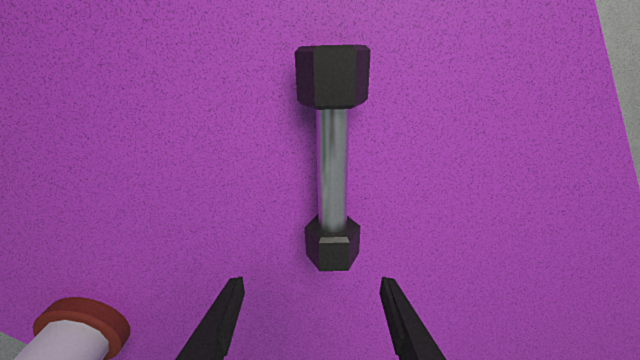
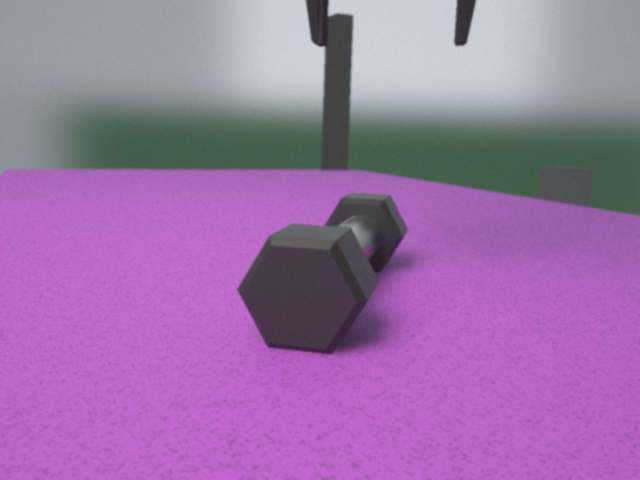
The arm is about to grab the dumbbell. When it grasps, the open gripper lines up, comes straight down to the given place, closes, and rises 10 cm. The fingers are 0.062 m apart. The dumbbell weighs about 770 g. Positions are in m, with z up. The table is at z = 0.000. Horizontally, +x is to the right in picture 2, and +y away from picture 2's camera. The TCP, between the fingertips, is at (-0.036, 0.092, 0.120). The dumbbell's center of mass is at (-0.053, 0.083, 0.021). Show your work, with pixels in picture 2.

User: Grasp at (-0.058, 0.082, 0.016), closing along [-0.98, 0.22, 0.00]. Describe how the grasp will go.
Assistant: Open fingertips: (273, 258) and (397, 268)
Their height above the table: 0.016 m
Way in: clear.
The fingers overlap it by 0.018 m from their tips.
Width at the pads: 0.023 m
Once gripped, the pads press on it head-on.
Weight: about 770 g
Center of mass: (344, 252), 0.002 m horizontally from the middle of where it's gripped
The pads can hold that.
Answer: It's held firmly, and lifts cleanly.
